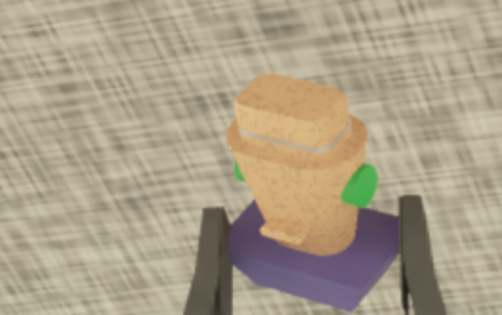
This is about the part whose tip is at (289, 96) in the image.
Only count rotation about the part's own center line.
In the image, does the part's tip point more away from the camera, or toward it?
toward
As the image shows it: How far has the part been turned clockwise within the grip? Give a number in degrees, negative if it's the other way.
27
